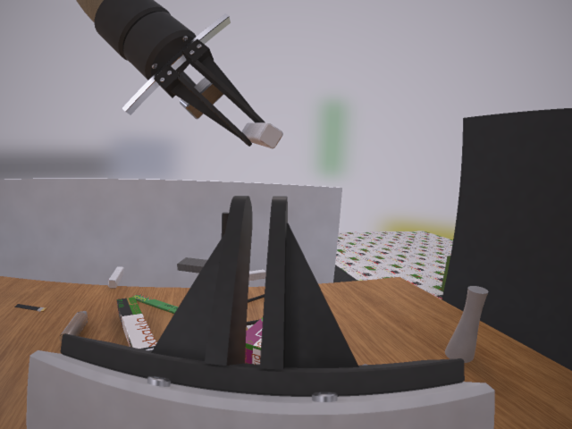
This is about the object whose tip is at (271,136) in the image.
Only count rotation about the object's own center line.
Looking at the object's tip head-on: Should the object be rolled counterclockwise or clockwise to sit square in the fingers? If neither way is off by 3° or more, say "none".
Clockwise

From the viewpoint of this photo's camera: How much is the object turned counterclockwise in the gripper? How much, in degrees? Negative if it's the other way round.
14
